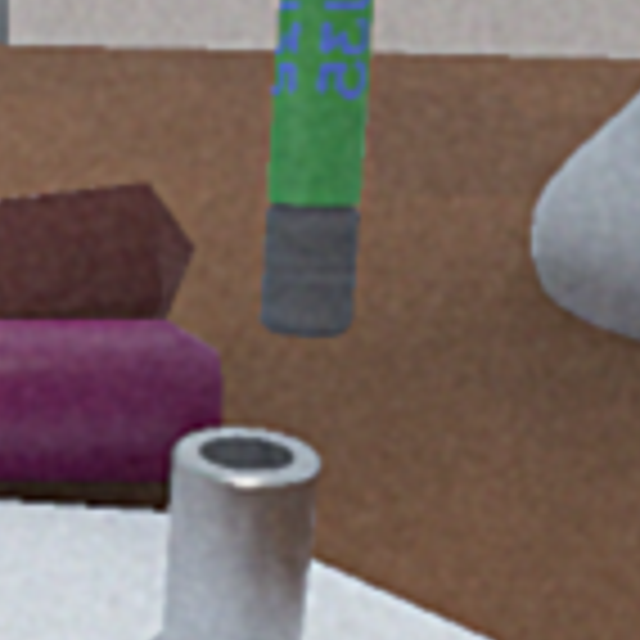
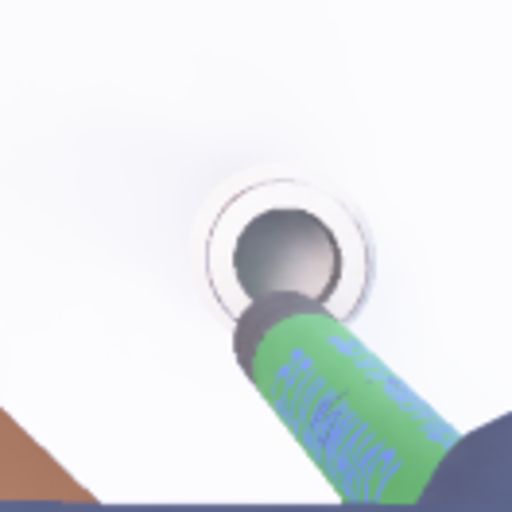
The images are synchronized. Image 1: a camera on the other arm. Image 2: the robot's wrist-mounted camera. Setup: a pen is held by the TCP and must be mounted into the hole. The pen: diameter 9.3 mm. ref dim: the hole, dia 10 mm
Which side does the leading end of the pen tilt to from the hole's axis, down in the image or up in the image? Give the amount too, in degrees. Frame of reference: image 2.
up, 7°
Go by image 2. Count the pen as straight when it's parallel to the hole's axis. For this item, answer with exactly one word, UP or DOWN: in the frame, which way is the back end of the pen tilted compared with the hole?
DOWN
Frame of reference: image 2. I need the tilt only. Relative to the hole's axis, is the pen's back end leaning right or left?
right
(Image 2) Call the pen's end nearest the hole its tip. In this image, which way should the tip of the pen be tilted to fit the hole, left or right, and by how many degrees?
Right, 8 degrees
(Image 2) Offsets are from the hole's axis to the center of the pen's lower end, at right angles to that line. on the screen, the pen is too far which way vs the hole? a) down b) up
a
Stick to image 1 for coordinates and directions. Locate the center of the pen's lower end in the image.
(305, 332)
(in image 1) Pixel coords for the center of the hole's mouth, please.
(246, 453)
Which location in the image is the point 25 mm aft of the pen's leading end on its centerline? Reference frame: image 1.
(320, 90)
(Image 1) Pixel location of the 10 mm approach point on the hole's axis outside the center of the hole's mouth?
(254, 364)
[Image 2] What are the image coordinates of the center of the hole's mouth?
(288, 261)
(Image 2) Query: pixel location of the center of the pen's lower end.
(284, 341)
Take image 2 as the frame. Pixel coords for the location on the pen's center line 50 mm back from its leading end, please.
(397, 464)
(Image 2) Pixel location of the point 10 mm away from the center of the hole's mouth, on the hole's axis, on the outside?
(290, 263)
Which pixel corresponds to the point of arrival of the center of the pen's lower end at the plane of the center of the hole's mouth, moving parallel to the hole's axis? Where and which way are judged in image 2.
(282, 335)
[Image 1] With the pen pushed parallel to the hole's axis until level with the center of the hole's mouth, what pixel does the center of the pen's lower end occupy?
(294, 441)
